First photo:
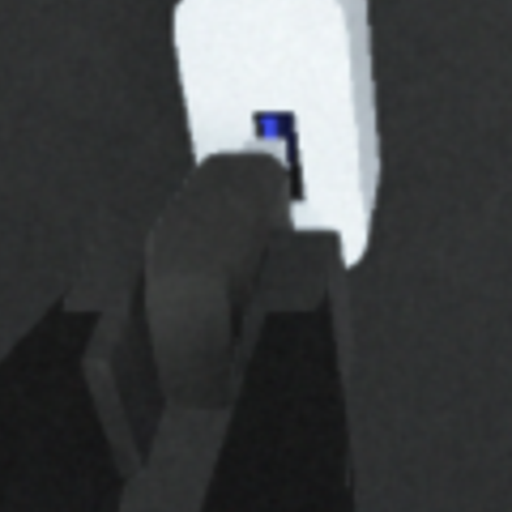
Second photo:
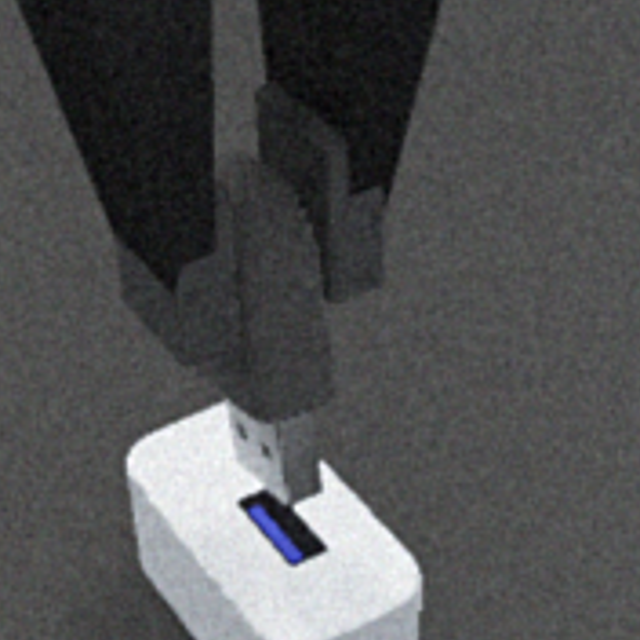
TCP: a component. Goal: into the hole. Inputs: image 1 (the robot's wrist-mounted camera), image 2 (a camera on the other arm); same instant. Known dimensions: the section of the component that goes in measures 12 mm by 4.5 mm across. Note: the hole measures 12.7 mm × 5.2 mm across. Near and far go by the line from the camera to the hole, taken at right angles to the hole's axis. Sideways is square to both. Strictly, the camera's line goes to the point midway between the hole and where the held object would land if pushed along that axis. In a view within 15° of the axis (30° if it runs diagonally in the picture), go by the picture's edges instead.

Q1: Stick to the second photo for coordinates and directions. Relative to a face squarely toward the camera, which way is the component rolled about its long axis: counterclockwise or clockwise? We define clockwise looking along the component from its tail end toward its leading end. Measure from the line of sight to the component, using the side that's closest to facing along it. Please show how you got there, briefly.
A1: Across its leading end, its midline runs from (261, 485) to (297, 470)
Square to the camera, that would run from (259, 481) to (299, 474)
So it's rolled about 25° counterclockwise
So: counterclockwise
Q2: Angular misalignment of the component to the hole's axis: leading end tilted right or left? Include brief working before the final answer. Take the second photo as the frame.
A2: Leading end at (279, 478)
30 mm back along its center line: (237, 225)
If it were straight, that would be at (264, 251)
The difference has a component of 25.4 px left
At about 10.26 px/mm, that's 25.4 / 10.26 = 2.5 mm
Its tail end leans asin(2.5 / 30) = 5° that way, so its leading end points right
So: right
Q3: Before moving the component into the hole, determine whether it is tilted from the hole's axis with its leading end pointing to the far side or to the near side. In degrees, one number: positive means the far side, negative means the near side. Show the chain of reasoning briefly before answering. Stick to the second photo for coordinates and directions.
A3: If it were straight, the component would be seen about 47° from end-on
It's seen about 57° from end-on
Its tail end leans 57 - 47 = 10° to the far side, so its leading end points to the near side
So: -10
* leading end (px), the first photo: (270, 189)
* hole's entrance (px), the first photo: (279, 157)
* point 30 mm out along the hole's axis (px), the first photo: (226, 322)
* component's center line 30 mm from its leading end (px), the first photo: (207, 314)
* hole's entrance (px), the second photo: (281, 525)
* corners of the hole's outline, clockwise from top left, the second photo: (233, 501), (272, 483), (331, 550), (291, 569)
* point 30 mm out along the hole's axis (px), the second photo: (267, 310)
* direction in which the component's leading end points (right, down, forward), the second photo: [0.19, 0.81, 0.55]
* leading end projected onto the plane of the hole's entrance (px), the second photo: (282, 523)
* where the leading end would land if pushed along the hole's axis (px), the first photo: (281, 156)
